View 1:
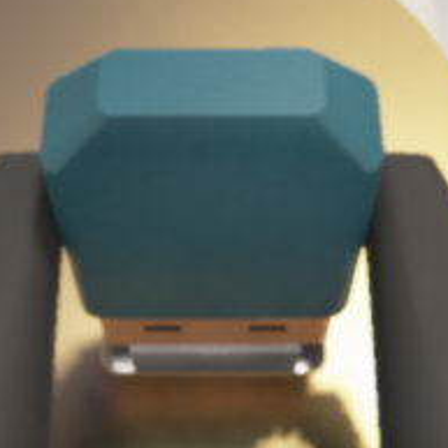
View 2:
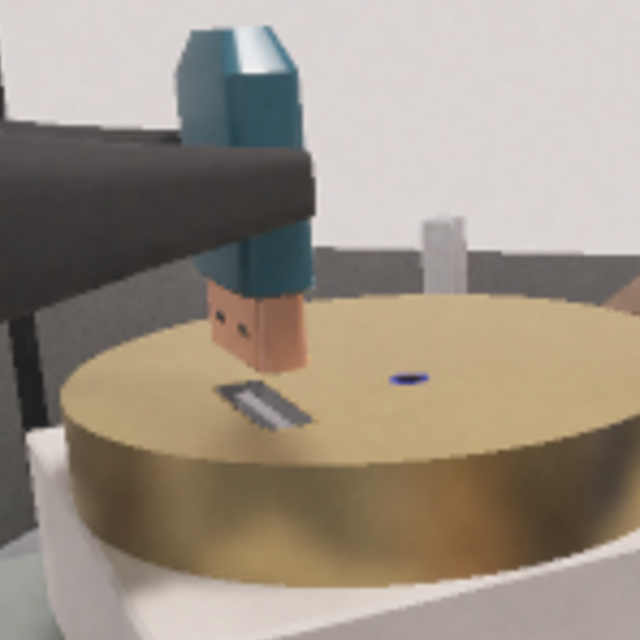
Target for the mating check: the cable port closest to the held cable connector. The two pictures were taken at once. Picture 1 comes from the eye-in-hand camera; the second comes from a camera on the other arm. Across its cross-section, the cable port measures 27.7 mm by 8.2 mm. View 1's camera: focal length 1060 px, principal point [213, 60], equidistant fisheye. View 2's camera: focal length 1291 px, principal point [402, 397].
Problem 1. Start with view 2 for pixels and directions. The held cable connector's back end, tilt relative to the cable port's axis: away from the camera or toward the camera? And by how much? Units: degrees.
1° away
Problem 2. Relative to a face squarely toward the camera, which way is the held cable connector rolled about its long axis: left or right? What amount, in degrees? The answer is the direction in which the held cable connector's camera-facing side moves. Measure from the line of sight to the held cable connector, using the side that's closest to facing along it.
17° right
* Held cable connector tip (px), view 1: [215, 317]
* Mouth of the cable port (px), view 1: [215, 342]
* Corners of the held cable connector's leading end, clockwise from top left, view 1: [104, 288], [326, 287], [329, 344], [101, 345]
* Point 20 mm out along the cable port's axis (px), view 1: [215, 273]
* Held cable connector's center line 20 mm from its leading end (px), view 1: [214, 240]
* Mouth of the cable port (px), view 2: [262, 404]
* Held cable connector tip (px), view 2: [258, 353]
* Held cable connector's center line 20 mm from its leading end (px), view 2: [246, 223]
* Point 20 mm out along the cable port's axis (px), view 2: [251, 276]
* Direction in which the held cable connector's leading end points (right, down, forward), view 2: [0.06, 0.96, 0.27]
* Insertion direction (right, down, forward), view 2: [0.05, 0.96, 0.28]
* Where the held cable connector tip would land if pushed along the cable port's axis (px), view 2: [262, 404]
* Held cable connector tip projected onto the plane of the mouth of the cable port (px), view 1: [215, 342]
